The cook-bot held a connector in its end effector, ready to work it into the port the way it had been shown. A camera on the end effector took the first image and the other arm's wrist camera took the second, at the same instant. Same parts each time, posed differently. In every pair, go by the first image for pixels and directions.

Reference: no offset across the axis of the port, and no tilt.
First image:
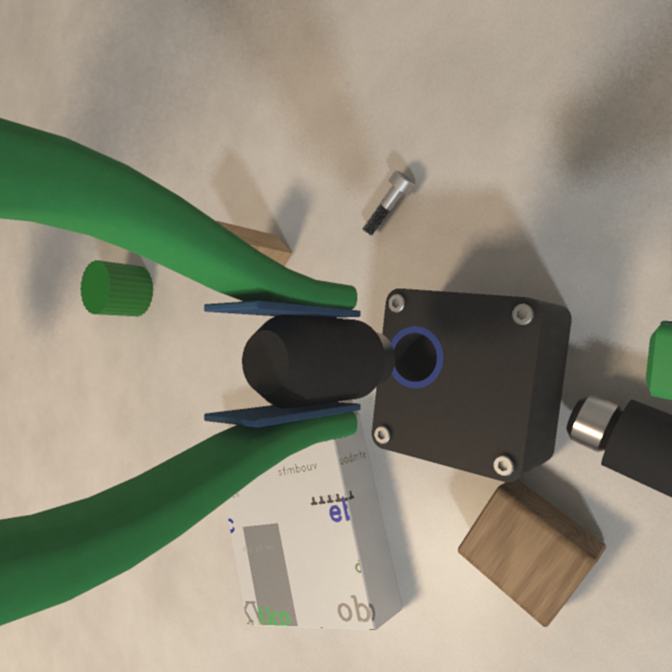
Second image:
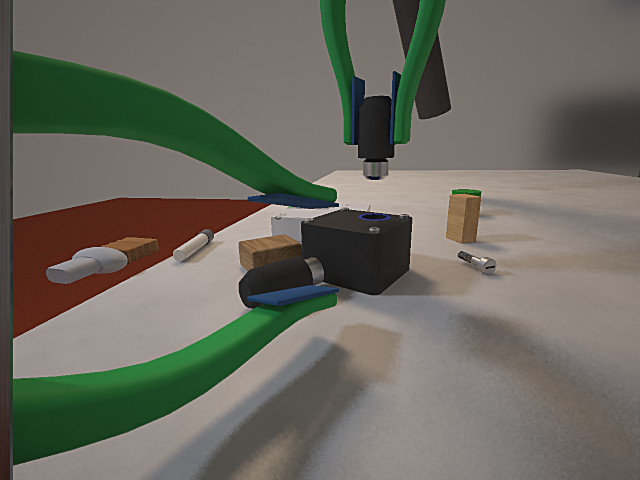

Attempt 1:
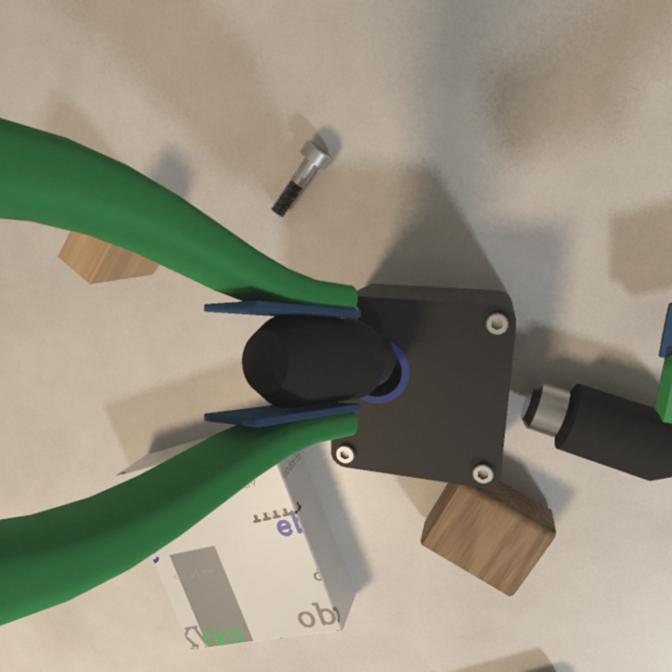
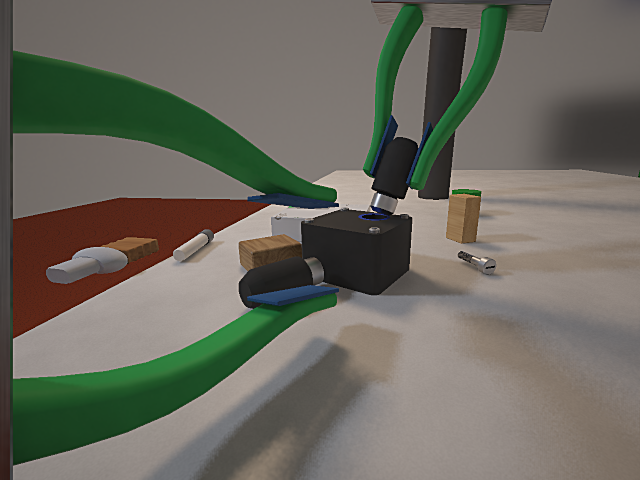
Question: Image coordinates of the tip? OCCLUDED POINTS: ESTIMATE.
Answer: (375, 358)
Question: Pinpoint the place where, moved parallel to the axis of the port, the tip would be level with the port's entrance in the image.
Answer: (377, 356)
